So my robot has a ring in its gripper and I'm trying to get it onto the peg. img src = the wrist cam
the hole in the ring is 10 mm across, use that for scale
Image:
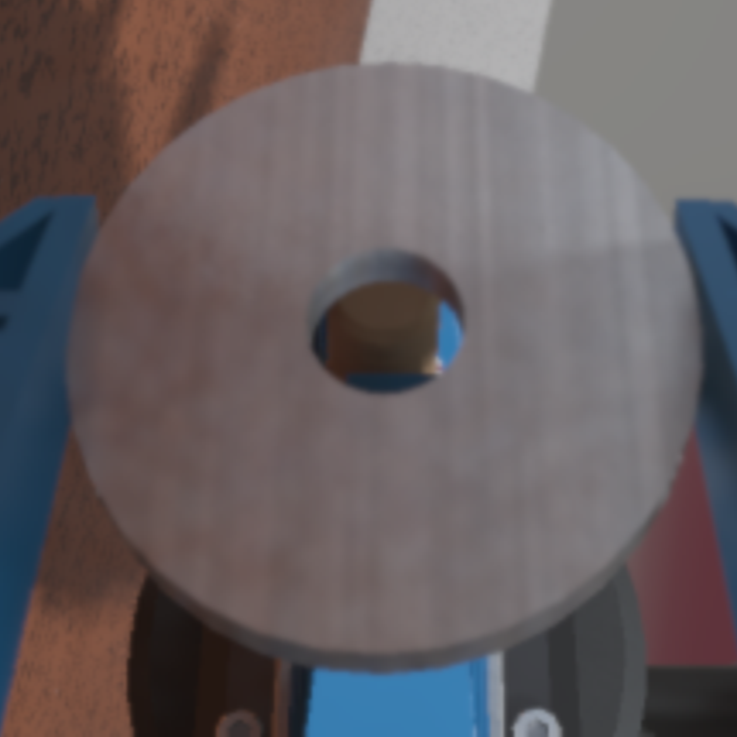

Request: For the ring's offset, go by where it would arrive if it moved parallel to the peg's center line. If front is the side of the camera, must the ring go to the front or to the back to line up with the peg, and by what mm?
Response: To the back, 12.8 mm.
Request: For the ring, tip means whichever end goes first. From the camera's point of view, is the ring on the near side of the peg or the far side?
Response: The near side.
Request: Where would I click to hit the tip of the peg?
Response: (384, 284)
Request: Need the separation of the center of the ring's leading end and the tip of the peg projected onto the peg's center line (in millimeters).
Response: 16.3 mm
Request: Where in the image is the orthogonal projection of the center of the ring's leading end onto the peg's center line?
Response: (385, 177)
